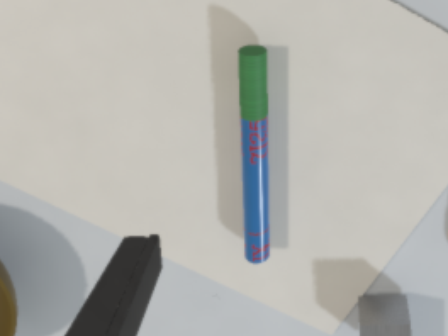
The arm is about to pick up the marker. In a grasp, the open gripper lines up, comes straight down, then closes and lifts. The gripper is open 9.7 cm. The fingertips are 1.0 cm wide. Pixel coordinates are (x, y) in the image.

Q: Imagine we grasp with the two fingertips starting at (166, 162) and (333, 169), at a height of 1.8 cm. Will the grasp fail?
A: Yes
